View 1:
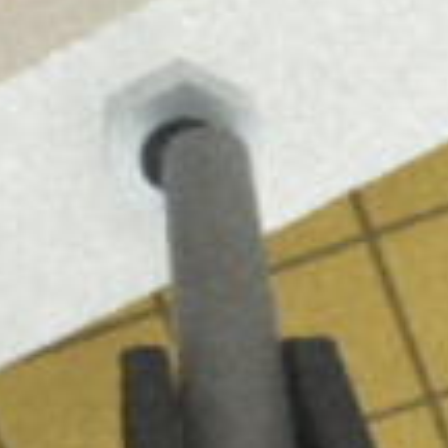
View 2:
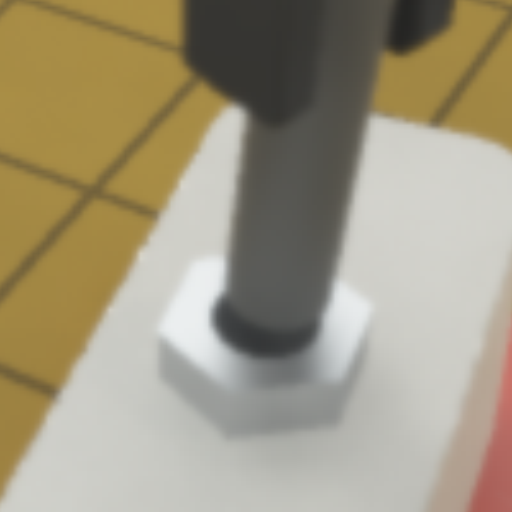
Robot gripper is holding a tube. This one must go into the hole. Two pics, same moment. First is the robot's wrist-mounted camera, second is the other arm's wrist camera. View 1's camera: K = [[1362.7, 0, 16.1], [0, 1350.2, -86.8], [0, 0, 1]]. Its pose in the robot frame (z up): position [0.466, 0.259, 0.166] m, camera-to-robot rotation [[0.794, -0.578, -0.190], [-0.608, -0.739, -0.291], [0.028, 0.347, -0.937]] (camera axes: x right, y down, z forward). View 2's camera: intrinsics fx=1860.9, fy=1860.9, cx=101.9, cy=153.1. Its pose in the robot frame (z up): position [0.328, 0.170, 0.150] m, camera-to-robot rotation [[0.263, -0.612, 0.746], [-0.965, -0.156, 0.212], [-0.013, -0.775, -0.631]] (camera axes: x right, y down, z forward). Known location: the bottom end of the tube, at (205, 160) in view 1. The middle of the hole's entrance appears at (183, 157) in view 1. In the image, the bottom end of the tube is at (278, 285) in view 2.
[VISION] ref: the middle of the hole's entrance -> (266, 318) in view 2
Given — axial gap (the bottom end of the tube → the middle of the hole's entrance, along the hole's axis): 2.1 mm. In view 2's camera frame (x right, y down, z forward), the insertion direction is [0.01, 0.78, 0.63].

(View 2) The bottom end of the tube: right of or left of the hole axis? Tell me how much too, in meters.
0.0008 m right

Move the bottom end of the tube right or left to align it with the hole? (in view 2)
Left

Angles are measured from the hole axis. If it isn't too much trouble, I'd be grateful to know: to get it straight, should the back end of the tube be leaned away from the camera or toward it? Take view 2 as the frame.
Away

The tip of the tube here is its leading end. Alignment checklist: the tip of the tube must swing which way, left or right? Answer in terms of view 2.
right

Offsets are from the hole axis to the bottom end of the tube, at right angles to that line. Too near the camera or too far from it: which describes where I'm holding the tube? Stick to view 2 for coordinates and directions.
Too far from it.

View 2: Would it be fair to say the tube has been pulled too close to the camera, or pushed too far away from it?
pushed
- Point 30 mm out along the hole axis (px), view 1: (235, 341)
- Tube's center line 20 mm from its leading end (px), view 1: (222, 305)
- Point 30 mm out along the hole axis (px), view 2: (283, 22)
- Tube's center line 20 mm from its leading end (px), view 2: (305, 125)
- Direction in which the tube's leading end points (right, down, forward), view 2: [-0.03, 0.65, 0.76]
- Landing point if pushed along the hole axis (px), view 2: (277, 303)
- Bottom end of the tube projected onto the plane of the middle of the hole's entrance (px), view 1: (202, 150)
